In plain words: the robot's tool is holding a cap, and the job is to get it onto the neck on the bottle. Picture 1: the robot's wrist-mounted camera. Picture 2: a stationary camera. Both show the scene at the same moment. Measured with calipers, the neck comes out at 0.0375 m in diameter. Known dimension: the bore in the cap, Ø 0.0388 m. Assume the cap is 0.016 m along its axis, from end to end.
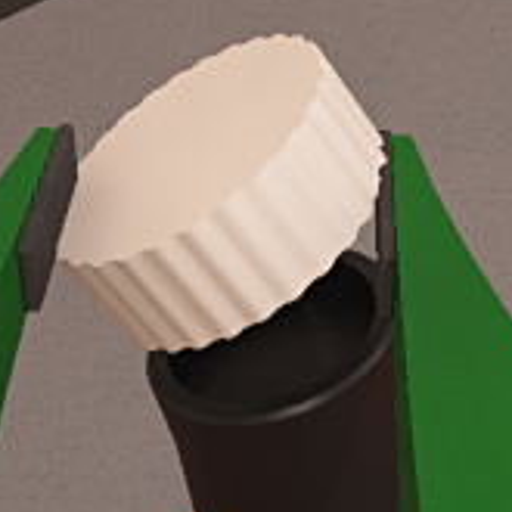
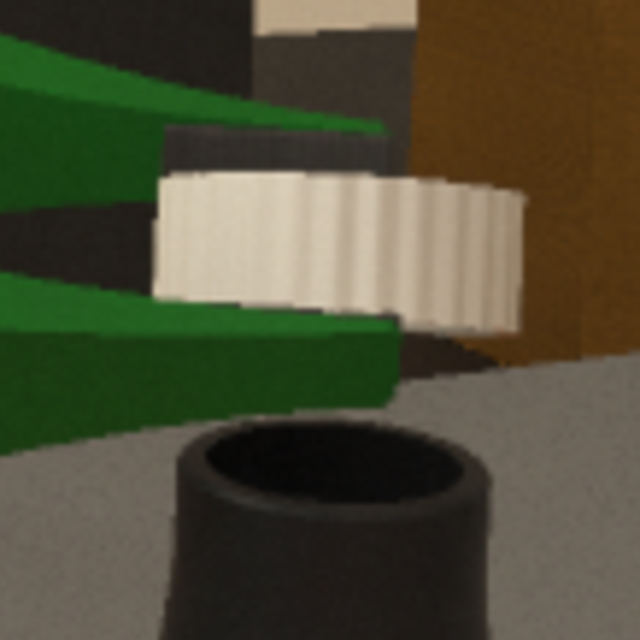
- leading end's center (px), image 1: (250, 228)
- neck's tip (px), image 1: (270, 324)
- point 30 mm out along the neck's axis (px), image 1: (206, 152)
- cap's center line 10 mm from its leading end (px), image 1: (208, 175)
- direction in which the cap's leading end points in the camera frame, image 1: [0.53, 0.73, 0.44]
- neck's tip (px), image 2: (334, 462)
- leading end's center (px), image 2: (334, 324)
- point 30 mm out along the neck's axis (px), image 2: (347, 215)
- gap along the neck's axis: 17.4 mm
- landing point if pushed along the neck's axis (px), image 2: (327, 467)
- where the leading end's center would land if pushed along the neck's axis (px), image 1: (285, 325)
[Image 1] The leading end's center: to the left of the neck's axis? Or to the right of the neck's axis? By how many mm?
right, 1.9 mm
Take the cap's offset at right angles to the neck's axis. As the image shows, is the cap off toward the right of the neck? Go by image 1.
Yes
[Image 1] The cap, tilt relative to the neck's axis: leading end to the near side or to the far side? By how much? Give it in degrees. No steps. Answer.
near side, 5°
